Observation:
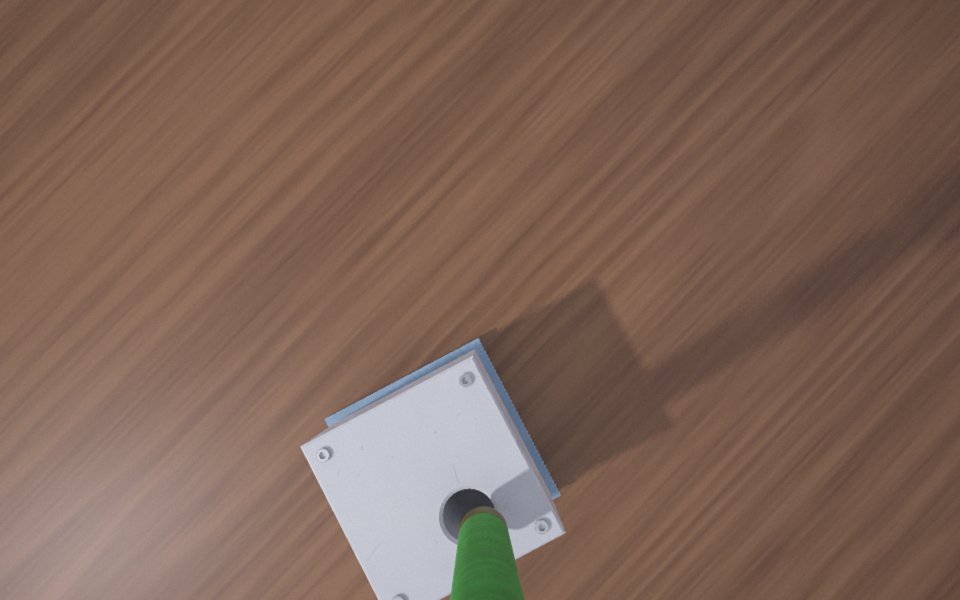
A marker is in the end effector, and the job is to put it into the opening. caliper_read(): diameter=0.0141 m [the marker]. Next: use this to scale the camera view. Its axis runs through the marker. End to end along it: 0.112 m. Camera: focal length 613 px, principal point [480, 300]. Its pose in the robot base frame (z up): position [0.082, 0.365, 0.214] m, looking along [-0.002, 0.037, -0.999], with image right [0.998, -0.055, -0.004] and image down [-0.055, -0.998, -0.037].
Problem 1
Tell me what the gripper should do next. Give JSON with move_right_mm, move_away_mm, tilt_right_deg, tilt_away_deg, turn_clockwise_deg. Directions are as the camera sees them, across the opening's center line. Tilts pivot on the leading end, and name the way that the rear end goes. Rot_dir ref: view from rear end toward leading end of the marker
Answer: {"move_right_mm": -4.4, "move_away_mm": -1.4, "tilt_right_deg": 0, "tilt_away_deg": 7, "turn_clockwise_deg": 0}
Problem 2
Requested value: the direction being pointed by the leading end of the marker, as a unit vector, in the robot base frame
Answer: [-0.02, -0.12, -0.99]
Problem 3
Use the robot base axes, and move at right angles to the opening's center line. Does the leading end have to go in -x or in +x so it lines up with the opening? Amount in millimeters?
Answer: -x, 4.3 mm
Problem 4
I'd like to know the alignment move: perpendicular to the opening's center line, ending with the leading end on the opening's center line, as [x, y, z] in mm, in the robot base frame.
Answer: [-4.3, 1.7, 0.0]
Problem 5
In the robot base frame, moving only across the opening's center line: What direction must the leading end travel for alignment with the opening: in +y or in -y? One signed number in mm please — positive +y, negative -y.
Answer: 1.7
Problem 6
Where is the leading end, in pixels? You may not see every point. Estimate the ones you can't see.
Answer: [483, 531]
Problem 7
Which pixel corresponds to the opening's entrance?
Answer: [469, 516]
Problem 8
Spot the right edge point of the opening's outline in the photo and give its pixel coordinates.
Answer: [495, 517]
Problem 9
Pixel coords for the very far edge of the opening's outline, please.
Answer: [468, 543]
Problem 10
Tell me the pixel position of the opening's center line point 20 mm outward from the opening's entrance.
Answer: [467, 540]
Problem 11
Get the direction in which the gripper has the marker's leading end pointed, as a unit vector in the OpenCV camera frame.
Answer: [0.00, 0.15, 0.99]
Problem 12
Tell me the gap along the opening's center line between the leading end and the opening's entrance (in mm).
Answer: 8.3 mm
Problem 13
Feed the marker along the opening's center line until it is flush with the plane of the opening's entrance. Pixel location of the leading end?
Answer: [483, 521]
